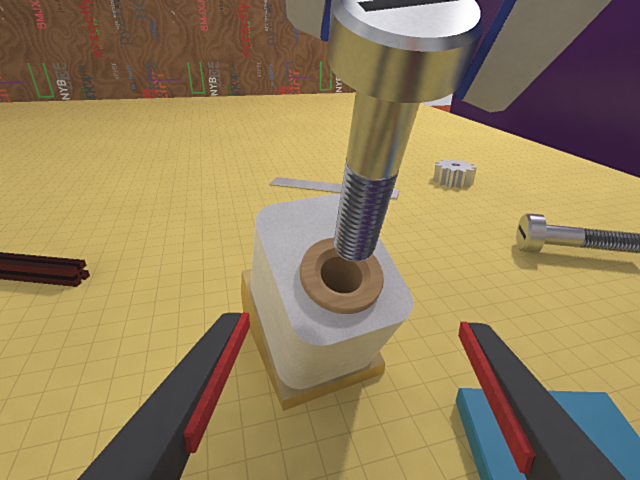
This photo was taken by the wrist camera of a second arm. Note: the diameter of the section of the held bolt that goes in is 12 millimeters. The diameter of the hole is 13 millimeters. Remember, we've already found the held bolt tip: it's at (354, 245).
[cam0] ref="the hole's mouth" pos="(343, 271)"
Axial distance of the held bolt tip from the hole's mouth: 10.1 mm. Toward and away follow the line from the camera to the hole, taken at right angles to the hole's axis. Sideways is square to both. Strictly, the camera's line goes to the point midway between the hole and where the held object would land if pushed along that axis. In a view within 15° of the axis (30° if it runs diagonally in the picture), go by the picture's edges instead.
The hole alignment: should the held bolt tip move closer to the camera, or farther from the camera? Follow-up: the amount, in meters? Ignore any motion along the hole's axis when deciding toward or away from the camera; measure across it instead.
0.0025 m closer
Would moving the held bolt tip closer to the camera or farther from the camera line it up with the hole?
closer
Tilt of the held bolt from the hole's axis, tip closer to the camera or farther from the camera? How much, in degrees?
4.7° farther
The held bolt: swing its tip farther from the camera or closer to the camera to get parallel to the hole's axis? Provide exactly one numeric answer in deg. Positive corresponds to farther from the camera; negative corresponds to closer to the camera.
-4.7
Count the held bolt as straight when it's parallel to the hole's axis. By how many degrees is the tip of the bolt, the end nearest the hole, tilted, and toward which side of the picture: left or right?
6.1° to the right
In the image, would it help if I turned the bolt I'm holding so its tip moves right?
No
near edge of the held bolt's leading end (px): (347, 261)
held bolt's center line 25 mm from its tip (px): (368, 183)
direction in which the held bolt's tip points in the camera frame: [-0.07, 0.57, 0.82]
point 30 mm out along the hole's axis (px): (372, 203)
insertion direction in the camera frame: [-0.19, 0.59, 0.78]
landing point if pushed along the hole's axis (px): (345, 264)
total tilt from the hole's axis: 7.7°
